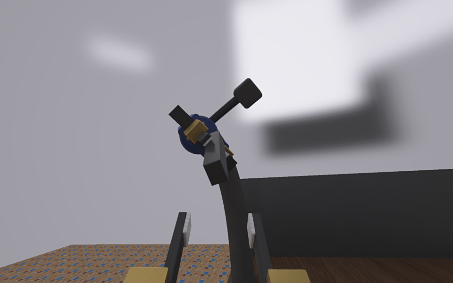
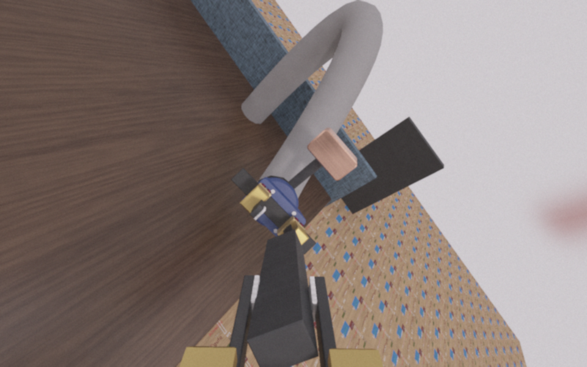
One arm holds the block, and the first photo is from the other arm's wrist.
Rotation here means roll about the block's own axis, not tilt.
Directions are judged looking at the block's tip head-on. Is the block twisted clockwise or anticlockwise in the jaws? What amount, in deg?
23 deg clockwise
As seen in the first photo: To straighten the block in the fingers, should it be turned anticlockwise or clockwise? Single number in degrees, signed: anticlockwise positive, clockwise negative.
23
